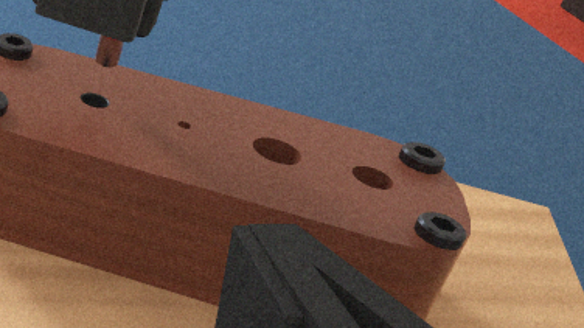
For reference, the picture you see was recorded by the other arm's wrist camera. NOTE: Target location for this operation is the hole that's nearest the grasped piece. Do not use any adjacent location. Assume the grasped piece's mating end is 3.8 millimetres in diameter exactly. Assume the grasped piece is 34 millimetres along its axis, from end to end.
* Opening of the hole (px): (94, 100)
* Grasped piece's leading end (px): (106, 60)
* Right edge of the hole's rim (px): (108, 103)
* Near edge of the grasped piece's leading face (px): (104, 67)
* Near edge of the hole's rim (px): (93, 106)
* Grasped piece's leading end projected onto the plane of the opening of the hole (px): (98, 89)
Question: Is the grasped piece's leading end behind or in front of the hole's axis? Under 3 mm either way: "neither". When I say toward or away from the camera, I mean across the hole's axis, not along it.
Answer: Behind
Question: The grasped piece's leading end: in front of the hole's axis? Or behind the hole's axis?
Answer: Behind
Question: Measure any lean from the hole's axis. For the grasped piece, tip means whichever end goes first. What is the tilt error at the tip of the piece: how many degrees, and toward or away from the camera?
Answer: 10° away from the camera
